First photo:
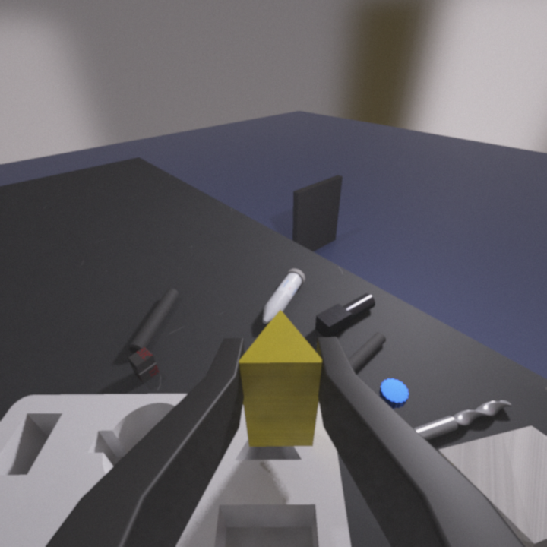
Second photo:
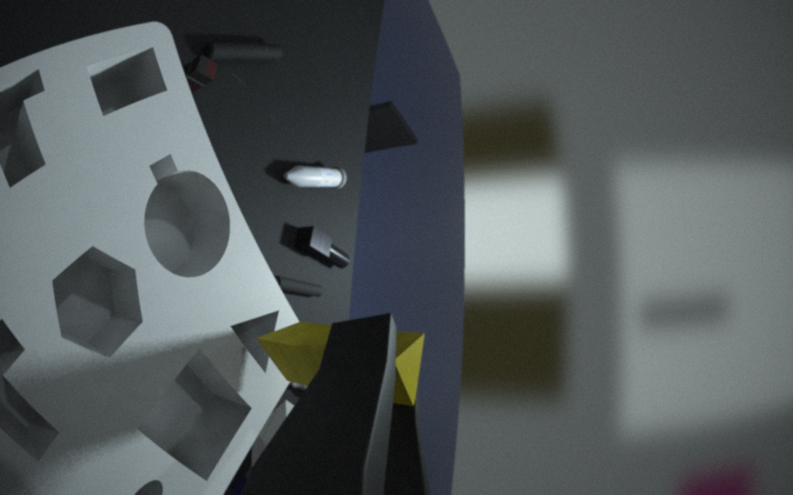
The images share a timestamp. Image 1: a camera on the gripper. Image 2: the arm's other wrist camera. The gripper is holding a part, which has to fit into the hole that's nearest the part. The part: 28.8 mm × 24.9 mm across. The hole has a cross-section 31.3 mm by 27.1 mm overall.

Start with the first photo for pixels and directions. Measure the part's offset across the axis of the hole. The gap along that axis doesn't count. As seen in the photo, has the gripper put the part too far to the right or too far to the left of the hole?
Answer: It has put it too far to the right.
